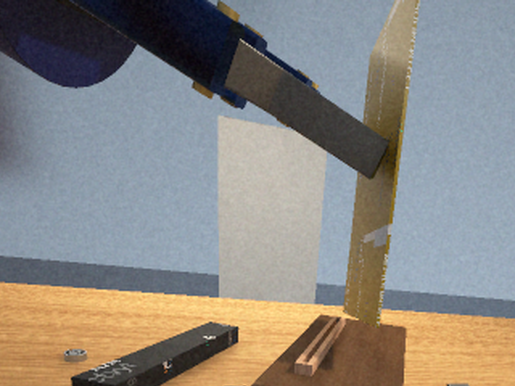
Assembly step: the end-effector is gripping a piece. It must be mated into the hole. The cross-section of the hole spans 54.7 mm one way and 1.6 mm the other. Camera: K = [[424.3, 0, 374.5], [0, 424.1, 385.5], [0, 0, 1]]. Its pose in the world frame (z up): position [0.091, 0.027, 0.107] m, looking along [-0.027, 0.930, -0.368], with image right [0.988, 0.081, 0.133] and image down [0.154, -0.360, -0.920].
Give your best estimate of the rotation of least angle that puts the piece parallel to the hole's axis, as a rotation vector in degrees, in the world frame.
[9, 1, 0]
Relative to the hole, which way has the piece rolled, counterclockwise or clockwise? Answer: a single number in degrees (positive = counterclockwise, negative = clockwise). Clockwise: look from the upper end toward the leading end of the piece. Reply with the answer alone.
17.0
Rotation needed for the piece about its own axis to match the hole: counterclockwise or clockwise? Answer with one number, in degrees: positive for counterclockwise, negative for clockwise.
-17.0
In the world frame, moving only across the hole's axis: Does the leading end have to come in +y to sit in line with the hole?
No
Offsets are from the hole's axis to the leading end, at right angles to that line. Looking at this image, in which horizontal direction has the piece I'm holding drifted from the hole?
To the right.
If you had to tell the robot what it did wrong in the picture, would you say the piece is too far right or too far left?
I'd say it's too far right.
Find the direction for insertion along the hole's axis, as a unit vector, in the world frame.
[0.00, 0.00, -1.00]
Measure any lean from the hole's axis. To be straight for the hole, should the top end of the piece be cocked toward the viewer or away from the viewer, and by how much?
Toward the viewer, 9.2°
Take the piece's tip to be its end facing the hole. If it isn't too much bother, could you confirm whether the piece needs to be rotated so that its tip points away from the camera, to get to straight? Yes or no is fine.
Yes
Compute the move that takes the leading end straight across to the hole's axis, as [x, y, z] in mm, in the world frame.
[-9.2, -4.6, 0.0]
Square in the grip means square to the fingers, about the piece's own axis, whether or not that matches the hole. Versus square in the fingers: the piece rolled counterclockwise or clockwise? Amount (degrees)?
17.2° counterclockwise
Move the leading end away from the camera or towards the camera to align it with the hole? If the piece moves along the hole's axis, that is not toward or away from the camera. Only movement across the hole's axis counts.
Towards
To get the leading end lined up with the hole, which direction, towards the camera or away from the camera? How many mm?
3 mm towards
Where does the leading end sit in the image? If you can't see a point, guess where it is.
(357, 318)
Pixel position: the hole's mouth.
(325, 335)
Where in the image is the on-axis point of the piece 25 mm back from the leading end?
(366, 237)
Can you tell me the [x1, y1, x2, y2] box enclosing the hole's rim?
[302, 317, 340, 361]
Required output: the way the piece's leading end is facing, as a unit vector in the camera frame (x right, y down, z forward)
[-0.12, 0.97, 0.22]
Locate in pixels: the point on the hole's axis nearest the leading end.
(326, 317)
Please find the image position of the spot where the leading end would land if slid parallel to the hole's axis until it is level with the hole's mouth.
(355, 336)
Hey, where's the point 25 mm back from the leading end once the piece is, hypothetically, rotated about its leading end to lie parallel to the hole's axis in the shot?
(367, 237)
